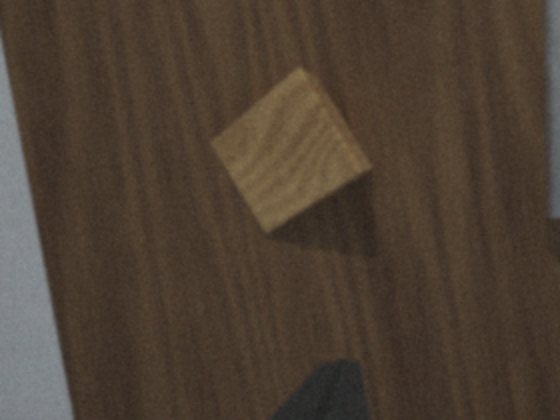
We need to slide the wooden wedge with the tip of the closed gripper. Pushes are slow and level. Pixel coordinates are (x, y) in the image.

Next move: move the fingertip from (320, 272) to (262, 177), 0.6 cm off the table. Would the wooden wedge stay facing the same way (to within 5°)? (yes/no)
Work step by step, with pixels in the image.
In the image, it goes mostly up.
The center of mass is at (301, 146).
The push's line passes left of the center of mass.
Pushing up, left of the center of mass, turns it clockwise.
Answer: no
